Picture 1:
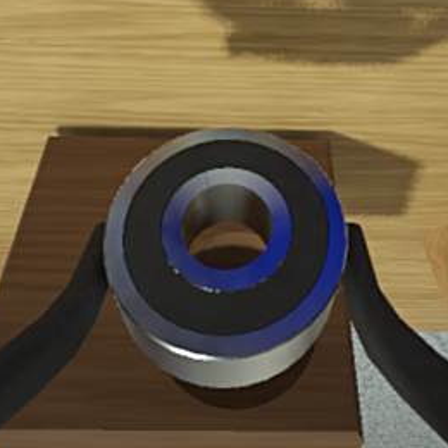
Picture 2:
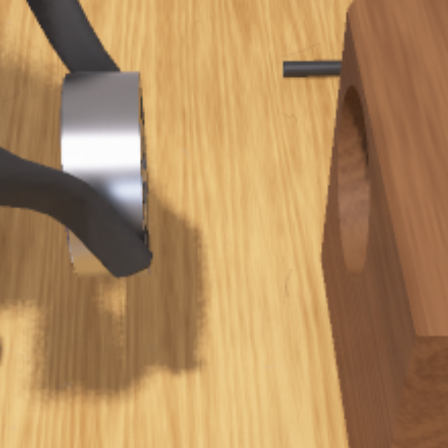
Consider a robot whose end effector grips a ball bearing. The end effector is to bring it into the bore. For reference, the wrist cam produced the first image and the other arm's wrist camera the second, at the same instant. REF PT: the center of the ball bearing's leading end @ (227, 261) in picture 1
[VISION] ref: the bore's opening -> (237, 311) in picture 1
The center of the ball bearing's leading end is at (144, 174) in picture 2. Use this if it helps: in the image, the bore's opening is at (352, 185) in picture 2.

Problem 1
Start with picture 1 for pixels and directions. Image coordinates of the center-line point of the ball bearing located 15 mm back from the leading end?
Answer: (226, 224)
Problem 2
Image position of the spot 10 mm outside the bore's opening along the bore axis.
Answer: (237, 296)
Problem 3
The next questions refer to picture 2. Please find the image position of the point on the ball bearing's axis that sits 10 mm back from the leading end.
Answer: (97, 176)
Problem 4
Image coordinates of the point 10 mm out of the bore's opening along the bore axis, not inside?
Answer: (307, 186)
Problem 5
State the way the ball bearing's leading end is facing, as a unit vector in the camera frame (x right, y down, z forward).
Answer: [1.00, -0.04, 0.07]
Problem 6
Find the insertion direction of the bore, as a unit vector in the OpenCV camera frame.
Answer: [1.00, -0.04, 0.07]
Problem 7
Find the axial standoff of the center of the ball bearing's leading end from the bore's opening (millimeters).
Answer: 45.6 mm
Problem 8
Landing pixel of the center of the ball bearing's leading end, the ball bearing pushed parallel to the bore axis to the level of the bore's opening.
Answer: (356, 168)
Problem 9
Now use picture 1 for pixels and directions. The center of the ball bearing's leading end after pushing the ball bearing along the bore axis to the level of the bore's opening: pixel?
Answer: (229, 339)
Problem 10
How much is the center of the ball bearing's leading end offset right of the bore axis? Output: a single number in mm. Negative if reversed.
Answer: -2.1
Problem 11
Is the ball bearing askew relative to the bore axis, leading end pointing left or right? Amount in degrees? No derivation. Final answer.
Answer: 0°
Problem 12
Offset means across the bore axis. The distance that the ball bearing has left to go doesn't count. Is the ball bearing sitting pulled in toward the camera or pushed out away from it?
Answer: Pulled in toward the camera, 6.6 mm.
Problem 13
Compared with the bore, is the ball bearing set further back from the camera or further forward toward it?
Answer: Further forward
